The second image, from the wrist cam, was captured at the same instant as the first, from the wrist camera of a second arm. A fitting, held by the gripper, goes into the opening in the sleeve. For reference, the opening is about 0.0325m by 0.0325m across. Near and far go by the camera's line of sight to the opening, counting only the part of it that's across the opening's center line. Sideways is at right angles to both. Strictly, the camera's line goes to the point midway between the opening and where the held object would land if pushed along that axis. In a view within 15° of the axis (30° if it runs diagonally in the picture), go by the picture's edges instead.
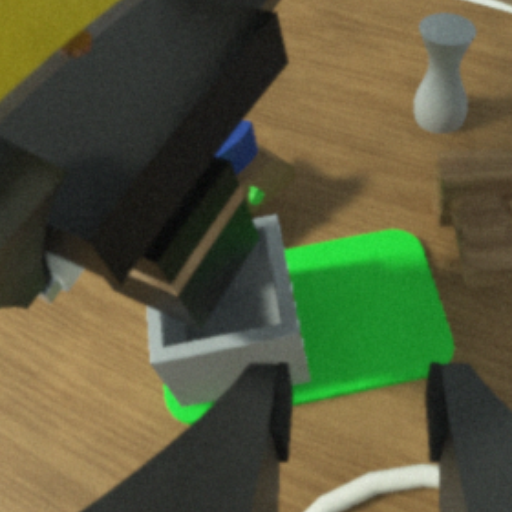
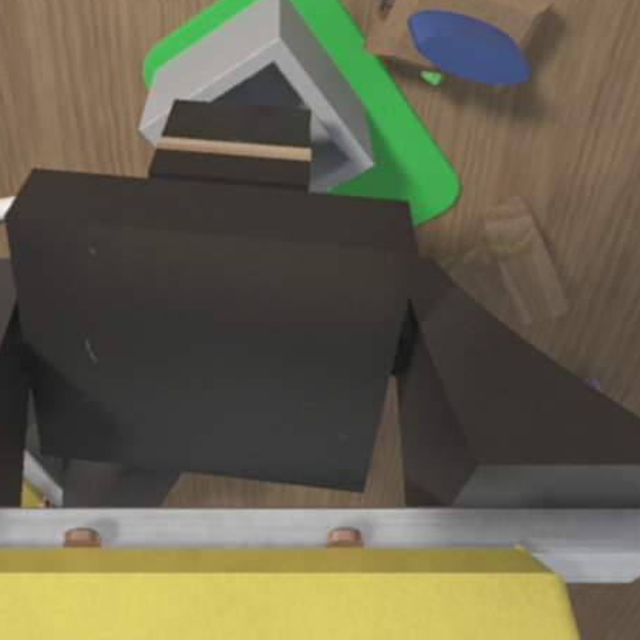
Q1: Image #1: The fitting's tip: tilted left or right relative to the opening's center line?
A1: right

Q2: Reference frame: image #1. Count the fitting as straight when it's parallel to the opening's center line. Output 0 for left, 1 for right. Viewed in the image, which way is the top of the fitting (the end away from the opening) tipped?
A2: 0

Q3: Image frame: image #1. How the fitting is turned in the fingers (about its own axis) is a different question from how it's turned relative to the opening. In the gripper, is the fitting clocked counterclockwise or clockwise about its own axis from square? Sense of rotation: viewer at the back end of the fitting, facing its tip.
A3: clockwise

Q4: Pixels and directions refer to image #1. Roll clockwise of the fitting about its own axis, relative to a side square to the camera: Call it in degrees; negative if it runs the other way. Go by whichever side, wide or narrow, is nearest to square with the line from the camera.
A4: -31.0

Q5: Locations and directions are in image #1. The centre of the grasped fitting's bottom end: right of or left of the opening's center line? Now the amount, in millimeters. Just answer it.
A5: 5.5 mm left

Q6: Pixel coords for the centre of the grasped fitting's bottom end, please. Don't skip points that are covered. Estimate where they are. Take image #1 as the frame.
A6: (187, 267)

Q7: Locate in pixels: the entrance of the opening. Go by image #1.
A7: (215, 284)

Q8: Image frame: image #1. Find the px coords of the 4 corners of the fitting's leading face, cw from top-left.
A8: (175, 212), (257, 242), (201, 329), (119, 292)

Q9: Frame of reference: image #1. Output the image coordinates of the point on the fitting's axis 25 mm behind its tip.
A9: (155, 211)

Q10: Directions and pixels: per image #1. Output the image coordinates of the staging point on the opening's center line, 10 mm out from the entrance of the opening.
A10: (208, 264)

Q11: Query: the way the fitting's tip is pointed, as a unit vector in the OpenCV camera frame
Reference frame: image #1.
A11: [0.09, 0.46, 0.89]

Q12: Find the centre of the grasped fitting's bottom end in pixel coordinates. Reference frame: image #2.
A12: (239, 160)

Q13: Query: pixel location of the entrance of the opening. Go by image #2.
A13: (257, 148)

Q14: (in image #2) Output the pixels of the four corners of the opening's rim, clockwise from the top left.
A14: (164, 133), (274, 63), (348, 162), (242, 220)

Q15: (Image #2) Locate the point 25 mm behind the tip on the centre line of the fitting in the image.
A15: (228, 221)

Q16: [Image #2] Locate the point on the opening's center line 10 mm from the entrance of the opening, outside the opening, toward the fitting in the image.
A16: (256, 170)

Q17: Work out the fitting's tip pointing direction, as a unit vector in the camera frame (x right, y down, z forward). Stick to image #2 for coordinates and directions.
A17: [0.12, -0.56, 0.82]

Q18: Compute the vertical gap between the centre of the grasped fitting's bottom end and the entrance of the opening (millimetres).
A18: 11.8

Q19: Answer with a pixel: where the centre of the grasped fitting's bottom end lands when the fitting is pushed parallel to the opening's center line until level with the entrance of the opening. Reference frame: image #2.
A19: (241, 133)

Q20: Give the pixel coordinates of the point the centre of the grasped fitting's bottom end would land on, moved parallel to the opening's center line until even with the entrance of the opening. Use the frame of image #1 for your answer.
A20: (197, 290)
